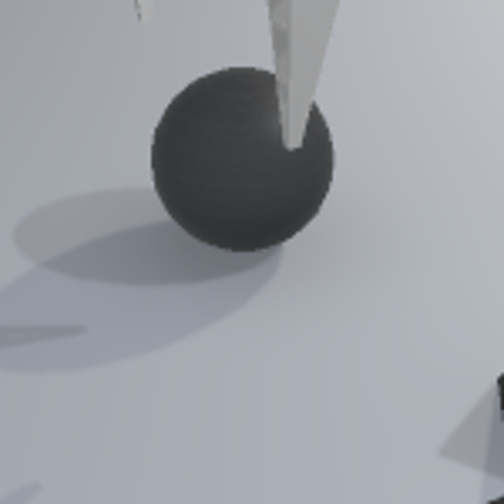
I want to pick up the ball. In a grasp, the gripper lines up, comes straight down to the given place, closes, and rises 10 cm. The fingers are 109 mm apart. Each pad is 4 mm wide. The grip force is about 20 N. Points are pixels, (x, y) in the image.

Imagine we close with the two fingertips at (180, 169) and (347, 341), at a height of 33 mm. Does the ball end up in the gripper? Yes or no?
No
